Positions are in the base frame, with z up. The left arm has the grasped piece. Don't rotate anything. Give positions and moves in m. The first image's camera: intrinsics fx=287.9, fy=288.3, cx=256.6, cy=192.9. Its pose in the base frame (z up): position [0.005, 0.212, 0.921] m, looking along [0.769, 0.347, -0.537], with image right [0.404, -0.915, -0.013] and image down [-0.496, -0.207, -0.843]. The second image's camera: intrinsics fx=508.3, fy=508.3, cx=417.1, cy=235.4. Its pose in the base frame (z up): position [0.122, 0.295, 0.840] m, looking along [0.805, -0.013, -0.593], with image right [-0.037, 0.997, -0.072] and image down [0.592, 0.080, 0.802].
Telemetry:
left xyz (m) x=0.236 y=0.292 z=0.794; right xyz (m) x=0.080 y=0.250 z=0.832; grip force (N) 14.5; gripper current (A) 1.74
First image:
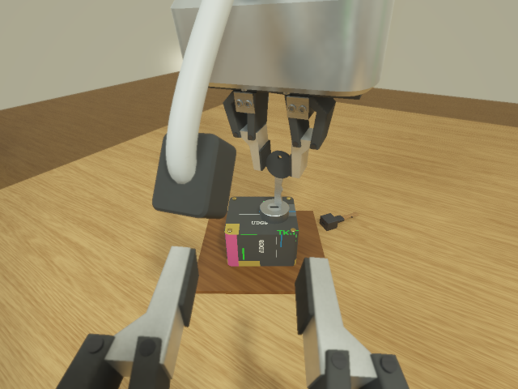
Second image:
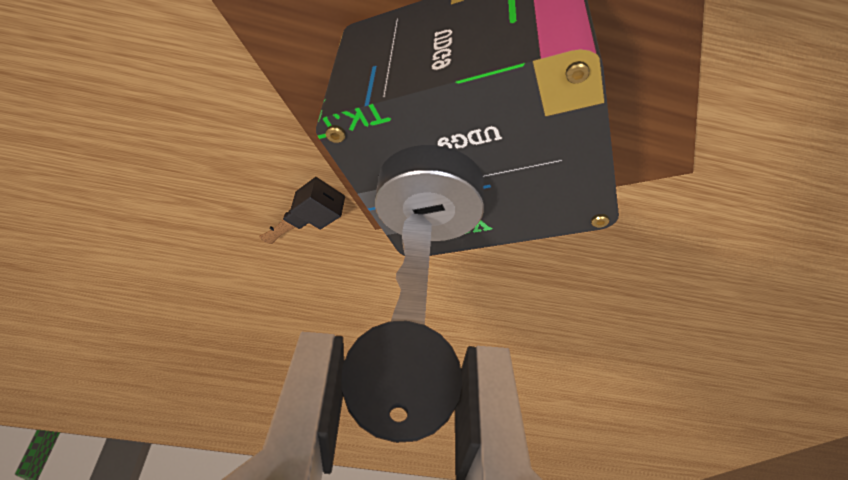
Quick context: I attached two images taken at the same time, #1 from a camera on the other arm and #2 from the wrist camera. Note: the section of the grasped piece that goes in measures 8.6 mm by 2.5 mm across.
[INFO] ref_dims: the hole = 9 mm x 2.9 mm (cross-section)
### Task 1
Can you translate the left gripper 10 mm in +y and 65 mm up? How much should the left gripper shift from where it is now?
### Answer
x=0.000 y=0.010 z=0.065
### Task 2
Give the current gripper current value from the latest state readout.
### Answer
1.74 A
